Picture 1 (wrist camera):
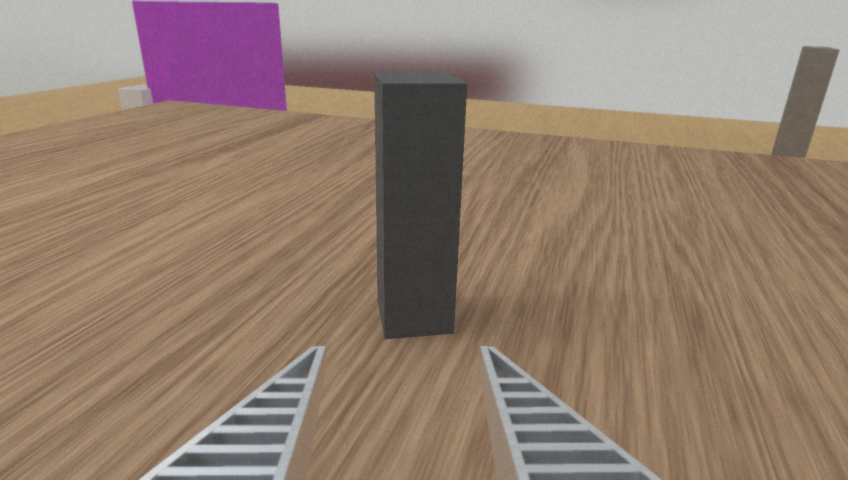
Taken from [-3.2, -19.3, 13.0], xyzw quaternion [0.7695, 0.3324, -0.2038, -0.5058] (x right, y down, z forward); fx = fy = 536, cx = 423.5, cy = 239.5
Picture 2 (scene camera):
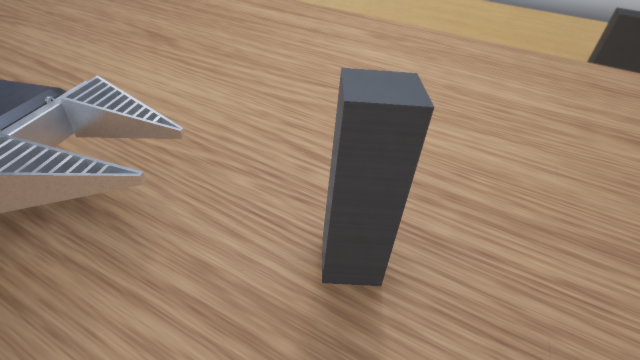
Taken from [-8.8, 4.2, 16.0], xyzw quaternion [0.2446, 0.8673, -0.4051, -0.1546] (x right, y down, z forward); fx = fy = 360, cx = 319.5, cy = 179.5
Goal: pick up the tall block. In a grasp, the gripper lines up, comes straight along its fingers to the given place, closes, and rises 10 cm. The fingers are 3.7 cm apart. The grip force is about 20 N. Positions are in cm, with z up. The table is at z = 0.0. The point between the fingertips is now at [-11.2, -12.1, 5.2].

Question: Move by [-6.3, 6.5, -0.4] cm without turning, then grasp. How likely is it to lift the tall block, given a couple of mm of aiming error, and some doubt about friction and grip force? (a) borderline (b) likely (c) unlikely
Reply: b
